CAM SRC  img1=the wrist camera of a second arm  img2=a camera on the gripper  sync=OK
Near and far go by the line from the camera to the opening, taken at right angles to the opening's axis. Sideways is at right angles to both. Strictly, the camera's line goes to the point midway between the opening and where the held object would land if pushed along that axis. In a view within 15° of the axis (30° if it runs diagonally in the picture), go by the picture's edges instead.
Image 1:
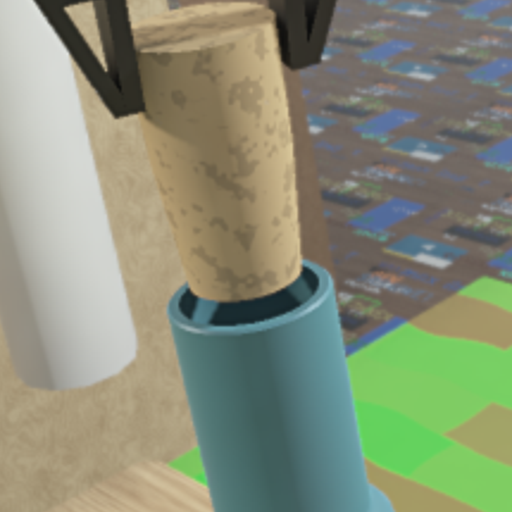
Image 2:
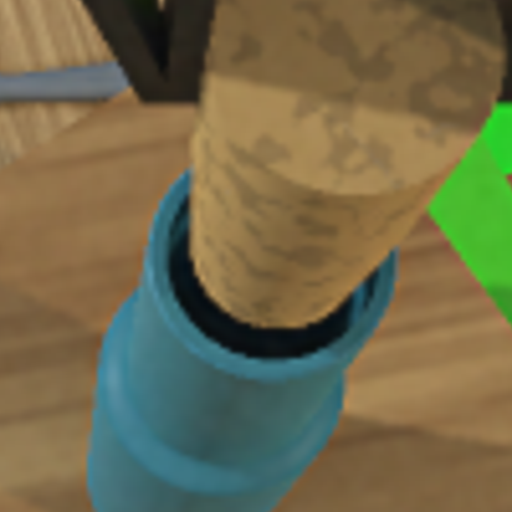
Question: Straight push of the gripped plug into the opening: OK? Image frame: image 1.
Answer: Yes. It's lined up and straight, so guide it straight in.
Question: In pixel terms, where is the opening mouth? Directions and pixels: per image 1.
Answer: (249, 292)
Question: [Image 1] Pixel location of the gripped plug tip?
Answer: (245, 275)
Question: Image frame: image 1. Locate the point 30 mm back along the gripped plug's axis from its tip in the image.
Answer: (204, 63)
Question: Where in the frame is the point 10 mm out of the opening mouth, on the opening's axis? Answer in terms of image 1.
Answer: (235, 225)
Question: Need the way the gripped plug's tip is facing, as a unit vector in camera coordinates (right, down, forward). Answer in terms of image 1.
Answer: [0.12, 0.87, 0.48]
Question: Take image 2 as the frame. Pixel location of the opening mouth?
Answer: (272, 256)
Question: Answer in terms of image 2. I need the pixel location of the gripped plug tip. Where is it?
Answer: (278, 244)
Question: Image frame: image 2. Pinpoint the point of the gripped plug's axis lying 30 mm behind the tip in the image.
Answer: (341, 86)
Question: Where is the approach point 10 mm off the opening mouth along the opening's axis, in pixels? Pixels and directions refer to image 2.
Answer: (290, 215)
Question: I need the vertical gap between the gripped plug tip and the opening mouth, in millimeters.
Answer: 2.7 mm
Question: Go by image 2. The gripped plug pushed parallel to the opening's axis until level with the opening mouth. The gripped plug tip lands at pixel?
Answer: (273, 255)
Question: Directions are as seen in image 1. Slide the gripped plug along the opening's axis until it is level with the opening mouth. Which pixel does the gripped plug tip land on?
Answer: (248, 292)
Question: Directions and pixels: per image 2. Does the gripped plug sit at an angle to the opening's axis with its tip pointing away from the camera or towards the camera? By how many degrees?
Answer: 0°
